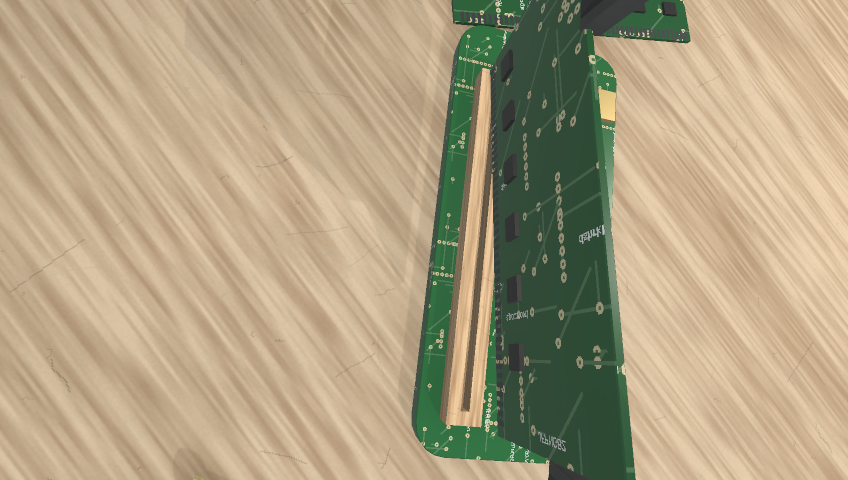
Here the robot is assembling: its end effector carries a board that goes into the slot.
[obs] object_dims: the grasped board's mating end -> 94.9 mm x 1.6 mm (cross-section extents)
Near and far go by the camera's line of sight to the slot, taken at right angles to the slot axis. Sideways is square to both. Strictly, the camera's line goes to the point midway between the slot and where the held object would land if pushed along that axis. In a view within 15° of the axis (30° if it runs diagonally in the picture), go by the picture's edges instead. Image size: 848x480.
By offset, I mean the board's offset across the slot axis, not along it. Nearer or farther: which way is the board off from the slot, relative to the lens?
Nearer

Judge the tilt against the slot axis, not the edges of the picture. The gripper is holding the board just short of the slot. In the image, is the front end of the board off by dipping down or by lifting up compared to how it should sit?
down

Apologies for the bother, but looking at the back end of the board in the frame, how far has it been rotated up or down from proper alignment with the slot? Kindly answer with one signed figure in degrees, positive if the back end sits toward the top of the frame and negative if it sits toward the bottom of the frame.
+4.3°

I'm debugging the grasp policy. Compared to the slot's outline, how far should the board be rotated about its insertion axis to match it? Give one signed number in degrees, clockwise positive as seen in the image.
4.5°

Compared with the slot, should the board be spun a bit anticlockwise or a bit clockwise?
clockwise

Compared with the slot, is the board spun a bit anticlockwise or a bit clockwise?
anticlockwise

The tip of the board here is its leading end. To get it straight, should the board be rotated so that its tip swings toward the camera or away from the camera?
Away from the camera

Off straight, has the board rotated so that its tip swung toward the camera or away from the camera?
Toward the camera

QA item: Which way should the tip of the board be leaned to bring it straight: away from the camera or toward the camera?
The tip should be leaned 3.1° away from the camera.

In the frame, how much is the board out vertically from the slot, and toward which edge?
1.3 mm, toward the bottom edge
